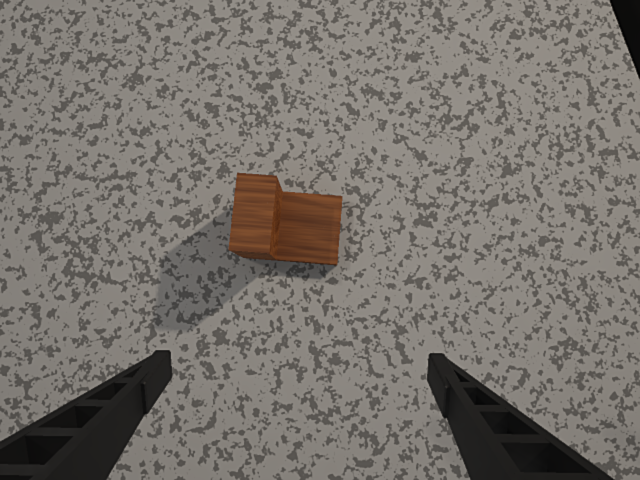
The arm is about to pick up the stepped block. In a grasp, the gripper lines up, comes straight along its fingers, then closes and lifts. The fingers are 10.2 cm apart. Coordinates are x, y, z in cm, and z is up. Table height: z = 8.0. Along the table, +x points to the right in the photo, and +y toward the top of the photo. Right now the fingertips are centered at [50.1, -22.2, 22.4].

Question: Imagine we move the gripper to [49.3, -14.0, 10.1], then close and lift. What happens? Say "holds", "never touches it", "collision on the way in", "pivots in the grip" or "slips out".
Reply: holds

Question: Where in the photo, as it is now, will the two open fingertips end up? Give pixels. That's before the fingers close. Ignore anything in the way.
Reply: [227, 220] and [370, 221]

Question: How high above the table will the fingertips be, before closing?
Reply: 2.1 cm

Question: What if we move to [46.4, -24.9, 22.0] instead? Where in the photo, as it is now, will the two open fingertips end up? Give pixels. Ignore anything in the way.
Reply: [81, 431] and [335, 435]

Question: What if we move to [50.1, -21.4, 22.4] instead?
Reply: [172, 344] and [426, 347]

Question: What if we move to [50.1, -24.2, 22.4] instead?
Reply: [169, 416] and [429, 419]

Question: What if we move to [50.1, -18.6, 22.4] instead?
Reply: [177, 275] and [425, 278]
